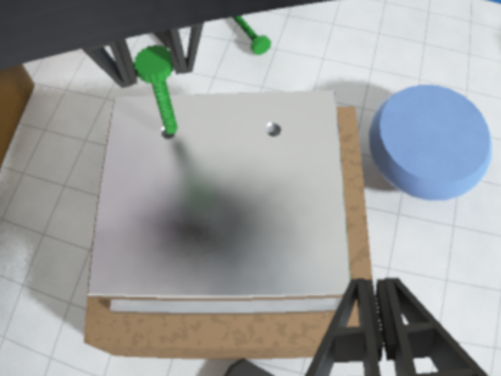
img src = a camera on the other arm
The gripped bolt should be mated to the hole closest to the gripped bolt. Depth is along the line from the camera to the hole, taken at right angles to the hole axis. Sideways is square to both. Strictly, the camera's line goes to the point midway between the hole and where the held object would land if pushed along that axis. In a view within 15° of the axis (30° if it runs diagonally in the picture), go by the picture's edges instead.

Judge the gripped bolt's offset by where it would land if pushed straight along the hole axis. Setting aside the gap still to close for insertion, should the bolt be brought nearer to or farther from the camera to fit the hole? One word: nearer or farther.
farther
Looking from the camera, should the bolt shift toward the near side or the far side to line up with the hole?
Far side
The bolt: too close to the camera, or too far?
Too close
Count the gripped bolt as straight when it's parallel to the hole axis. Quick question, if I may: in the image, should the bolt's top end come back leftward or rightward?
It should come back 3° leftward.
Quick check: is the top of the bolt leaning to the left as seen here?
No.
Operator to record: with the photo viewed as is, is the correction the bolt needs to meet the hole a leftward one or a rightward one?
Leftward
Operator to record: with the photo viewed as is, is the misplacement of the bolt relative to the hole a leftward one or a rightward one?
Rightward
